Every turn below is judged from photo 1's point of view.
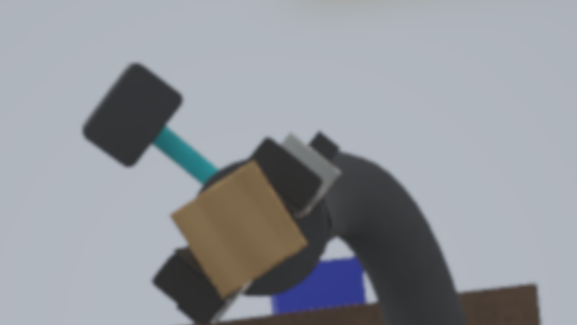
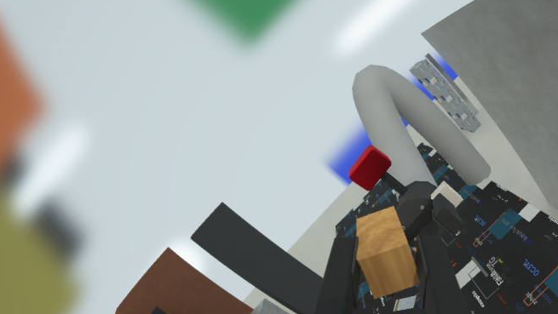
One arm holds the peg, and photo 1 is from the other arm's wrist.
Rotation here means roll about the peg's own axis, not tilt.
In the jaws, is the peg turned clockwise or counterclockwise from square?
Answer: Clockwise
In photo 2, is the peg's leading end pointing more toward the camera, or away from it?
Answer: Away
